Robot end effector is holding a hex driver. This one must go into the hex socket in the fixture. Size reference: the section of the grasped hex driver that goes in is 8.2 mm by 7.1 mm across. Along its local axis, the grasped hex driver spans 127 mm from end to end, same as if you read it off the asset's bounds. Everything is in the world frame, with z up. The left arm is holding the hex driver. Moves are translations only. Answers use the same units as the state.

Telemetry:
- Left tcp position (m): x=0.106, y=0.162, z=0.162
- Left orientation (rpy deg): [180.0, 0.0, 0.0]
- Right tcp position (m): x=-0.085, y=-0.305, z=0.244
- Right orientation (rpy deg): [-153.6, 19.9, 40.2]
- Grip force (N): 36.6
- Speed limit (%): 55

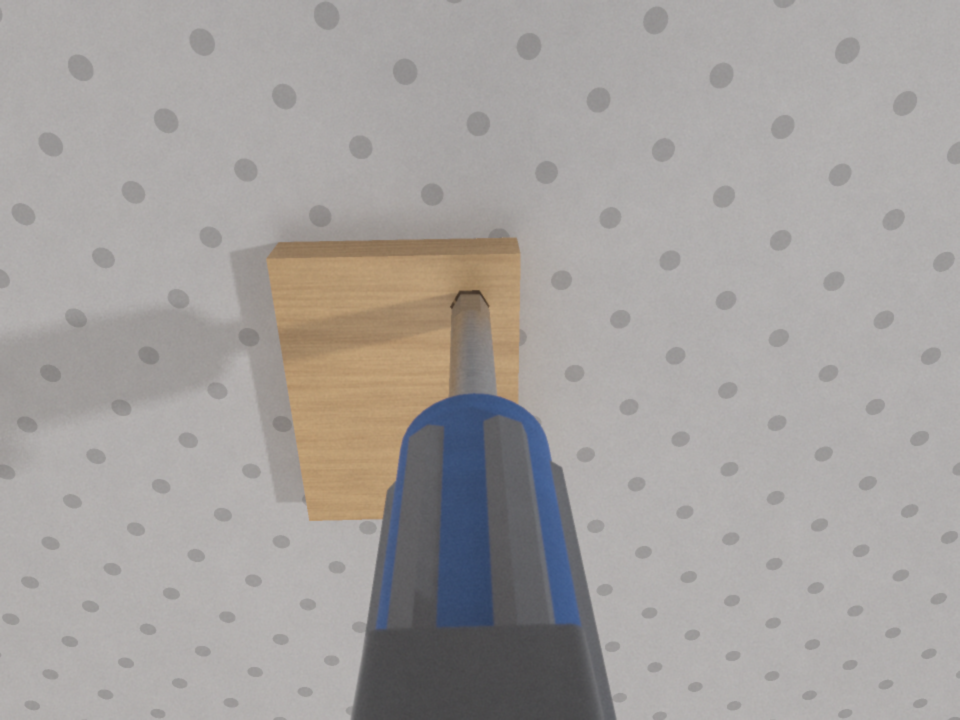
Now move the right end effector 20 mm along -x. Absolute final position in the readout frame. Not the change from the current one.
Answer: x=-0.105, y=-0.305, z=0.244
